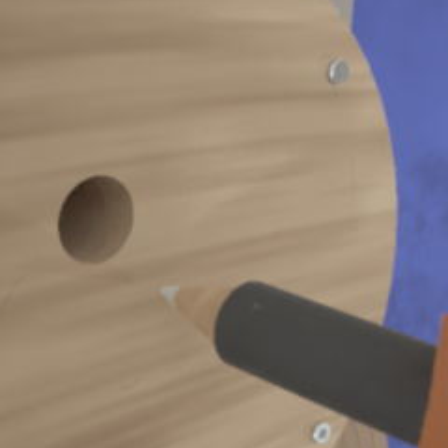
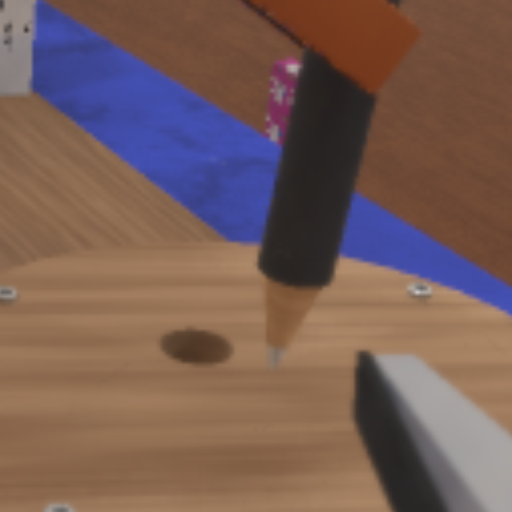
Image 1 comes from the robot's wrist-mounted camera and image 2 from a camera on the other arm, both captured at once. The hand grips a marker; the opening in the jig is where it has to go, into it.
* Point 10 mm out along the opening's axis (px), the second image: [201, 295]
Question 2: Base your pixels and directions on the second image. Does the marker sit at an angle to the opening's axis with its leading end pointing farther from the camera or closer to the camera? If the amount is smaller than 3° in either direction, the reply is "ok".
ok
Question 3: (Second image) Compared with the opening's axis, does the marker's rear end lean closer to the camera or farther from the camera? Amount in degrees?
1° closer
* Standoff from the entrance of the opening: 0.26 cm
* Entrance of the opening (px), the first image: [96, 220]
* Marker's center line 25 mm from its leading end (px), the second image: [303, 233]
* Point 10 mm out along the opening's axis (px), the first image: [133, 232]
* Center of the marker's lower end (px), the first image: [163, 290]
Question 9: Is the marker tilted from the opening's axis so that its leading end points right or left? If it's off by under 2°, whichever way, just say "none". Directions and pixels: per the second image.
Left
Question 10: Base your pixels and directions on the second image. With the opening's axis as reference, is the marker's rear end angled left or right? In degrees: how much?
5° right
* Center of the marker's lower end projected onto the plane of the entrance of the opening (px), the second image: [270, 380]
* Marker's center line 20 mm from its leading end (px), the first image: [254, 327]
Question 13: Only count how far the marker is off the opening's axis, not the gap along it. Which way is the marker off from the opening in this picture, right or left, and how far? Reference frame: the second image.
Right, 13.3 mm
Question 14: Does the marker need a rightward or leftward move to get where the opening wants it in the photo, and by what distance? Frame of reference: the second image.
Leftward, 13.3 mm
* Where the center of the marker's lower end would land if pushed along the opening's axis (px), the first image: [154, 286]
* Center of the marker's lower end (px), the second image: [272, 367]
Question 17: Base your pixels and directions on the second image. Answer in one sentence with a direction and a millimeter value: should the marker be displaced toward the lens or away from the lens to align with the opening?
It should be displaced 8.9 mm away from the lens.
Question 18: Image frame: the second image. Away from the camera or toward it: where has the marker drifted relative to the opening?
Toward it
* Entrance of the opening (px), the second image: [196, 346]
